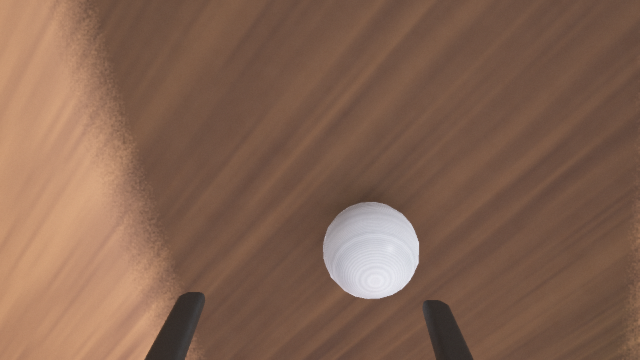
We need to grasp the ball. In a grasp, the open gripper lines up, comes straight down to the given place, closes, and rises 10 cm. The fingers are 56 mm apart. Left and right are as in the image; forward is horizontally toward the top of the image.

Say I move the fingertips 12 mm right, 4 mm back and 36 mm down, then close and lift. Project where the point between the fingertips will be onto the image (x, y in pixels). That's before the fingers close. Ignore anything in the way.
[353, 235]

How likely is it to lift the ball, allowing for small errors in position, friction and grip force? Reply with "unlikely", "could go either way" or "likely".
likely

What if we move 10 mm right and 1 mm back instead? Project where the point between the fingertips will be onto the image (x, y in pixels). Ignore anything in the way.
[353, 305]
